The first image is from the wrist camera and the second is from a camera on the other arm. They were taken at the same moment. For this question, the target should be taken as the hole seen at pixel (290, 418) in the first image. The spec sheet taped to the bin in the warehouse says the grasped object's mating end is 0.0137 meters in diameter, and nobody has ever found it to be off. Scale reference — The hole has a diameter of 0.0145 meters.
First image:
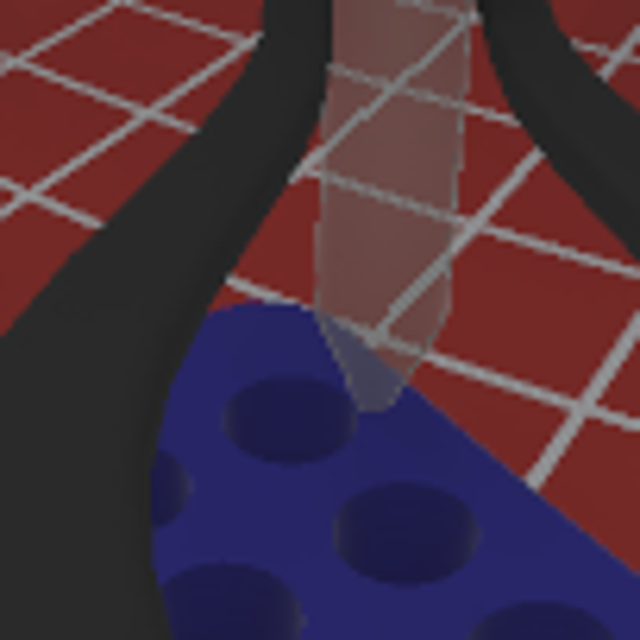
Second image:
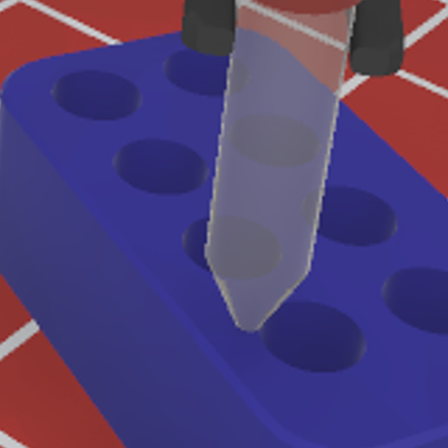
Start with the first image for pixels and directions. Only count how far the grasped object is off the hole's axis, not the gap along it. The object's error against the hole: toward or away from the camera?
Away

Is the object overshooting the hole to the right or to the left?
right

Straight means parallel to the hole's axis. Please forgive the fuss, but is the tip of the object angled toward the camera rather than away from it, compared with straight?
Yes

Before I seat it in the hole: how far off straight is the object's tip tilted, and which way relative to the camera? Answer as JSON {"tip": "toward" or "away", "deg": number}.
{"tip": "toward", "deg": 6}

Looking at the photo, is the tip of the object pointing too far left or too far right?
It's pointing too far left.

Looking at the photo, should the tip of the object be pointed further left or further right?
It should be pointed further right.
